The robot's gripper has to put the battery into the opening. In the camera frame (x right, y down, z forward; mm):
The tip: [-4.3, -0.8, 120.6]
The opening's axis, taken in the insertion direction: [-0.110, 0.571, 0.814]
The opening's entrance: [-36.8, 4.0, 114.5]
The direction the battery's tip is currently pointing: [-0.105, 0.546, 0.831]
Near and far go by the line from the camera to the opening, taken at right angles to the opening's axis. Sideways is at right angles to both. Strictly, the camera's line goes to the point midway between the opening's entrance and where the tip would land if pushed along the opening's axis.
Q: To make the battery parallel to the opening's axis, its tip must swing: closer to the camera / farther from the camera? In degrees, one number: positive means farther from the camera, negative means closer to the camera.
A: -1.7
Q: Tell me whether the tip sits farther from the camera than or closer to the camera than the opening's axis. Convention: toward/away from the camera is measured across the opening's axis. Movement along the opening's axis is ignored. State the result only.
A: Farther
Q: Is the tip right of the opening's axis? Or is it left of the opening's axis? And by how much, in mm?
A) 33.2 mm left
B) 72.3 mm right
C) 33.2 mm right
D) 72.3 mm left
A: C
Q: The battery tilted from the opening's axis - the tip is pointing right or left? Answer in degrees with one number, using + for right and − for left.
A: 0.5
